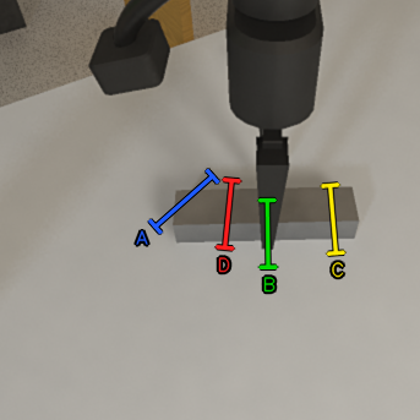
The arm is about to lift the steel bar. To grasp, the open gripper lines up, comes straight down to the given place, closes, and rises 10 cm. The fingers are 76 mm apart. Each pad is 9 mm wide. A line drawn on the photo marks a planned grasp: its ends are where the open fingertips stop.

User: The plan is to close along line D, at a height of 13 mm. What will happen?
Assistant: It swings in the fingers, since they grip too far from its center of mass.
